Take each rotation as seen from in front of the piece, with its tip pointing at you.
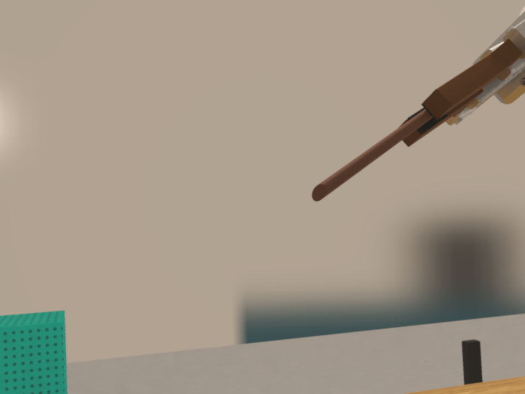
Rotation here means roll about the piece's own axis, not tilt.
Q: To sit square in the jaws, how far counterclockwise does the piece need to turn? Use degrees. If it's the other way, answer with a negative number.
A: -5
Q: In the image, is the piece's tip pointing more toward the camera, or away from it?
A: Toward
